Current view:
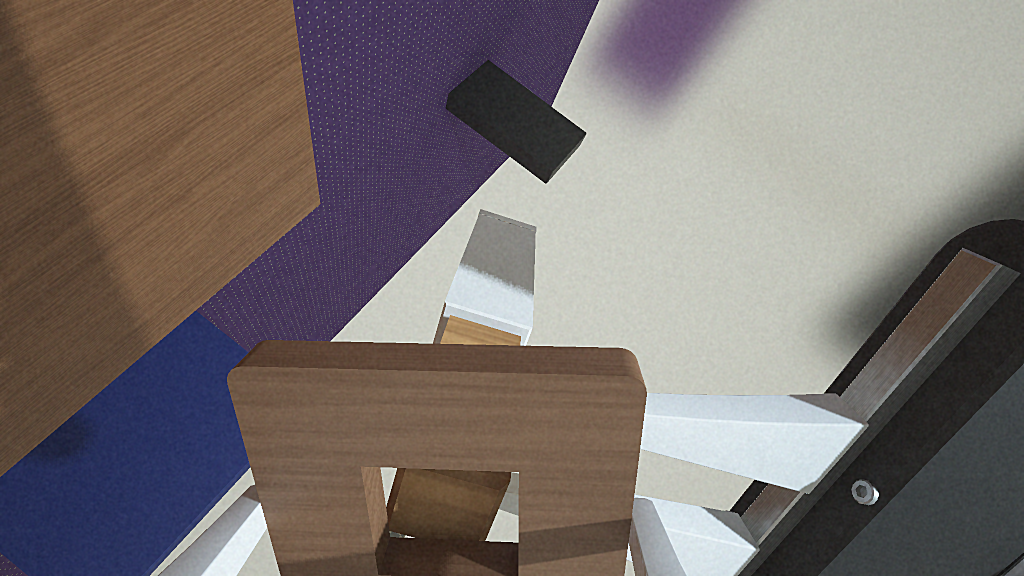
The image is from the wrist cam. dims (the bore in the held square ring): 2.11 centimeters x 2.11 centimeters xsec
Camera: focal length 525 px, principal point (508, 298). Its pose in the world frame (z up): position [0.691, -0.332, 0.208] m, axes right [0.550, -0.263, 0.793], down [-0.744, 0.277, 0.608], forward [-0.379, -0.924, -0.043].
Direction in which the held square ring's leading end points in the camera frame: [0.06, -0.42, 0.91]
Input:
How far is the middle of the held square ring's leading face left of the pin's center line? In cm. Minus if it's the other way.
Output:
-0.08
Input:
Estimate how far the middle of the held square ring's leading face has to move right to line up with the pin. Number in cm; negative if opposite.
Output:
-0.08
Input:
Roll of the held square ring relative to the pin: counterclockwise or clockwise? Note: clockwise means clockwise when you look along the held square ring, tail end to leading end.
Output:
Counterclockwise
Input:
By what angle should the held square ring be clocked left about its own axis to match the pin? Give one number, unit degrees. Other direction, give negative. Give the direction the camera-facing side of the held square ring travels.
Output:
-18
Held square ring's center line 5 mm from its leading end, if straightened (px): (446, 516)
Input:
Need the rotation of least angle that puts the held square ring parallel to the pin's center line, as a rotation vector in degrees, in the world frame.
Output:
[0, 0, 0]
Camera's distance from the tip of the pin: 9.2 cm
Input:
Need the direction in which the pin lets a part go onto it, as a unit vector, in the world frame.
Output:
[0.00, -0.97, -0.25]
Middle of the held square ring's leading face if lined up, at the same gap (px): (439, 520)
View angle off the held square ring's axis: 46°
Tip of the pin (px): (441, 511)
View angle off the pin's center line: 48°
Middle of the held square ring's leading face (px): (451, 490)
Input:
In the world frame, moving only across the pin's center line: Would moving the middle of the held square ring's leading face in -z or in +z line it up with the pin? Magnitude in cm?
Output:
0.17 cm +z
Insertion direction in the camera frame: [0.06, -0.42, 0.91]
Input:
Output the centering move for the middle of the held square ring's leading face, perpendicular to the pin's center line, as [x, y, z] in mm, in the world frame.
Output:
[-6.5, -0.4, 1.7]
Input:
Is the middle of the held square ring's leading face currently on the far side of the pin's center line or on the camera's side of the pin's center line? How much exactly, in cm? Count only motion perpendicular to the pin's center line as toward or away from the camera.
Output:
0.67 cm to the camera's side
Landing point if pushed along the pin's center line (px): (453, 481)
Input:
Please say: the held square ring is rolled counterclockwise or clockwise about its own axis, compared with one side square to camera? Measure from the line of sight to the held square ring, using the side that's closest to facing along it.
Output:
Counterclockwise
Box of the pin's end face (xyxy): [387, 464, 499, 553]
